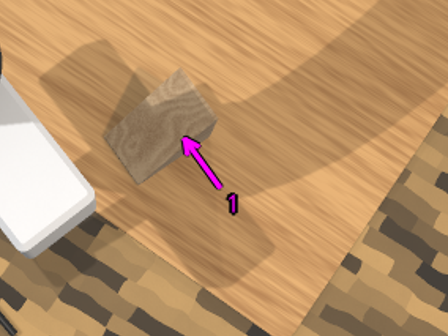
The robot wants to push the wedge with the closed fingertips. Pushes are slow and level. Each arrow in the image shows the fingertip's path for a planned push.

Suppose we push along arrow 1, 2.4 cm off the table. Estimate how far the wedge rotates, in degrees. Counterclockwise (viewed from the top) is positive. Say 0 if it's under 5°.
0
